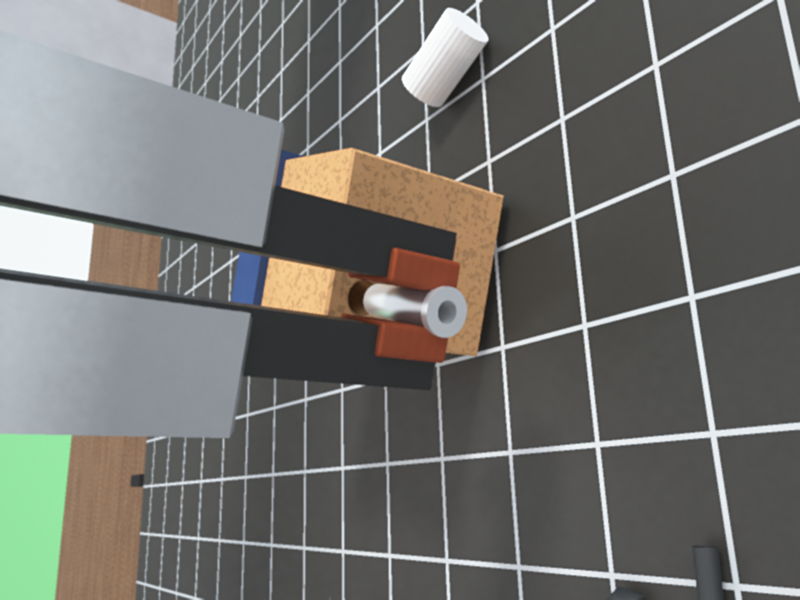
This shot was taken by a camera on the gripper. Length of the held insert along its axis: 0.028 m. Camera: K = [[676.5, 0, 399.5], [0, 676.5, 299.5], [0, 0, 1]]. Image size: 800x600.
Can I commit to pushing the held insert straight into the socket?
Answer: Yes. It's lined up and straight, so guide it straight in.
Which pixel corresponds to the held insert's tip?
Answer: [377, 300]
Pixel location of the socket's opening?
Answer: [364, 298]
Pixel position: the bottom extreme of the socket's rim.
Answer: [361, 316]
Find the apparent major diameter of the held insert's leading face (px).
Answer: 33 px
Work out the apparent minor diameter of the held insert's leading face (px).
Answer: 27 px
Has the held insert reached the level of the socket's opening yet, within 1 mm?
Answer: no
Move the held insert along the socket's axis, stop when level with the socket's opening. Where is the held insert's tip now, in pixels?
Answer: [364, 298]
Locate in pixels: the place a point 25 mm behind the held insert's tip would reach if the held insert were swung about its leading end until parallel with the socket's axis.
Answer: [438, 310]
